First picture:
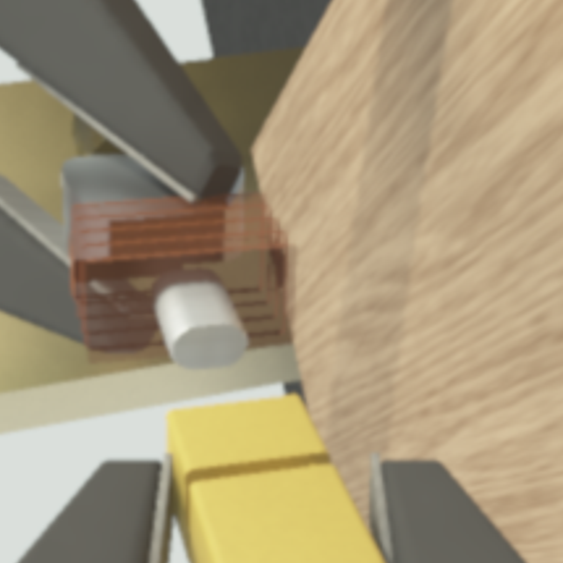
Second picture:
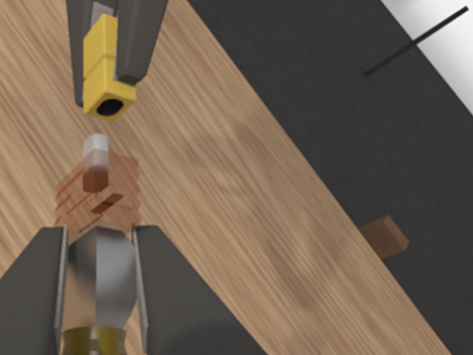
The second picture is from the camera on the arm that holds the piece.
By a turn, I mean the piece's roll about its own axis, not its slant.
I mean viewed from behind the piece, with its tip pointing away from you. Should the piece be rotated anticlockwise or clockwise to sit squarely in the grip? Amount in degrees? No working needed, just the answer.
27.8 degrees anticlockwise

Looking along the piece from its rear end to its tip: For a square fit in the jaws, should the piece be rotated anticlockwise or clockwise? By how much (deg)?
27.8 degrees anticlockwise

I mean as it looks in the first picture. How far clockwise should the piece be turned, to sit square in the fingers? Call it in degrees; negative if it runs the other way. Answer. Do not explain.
27.8
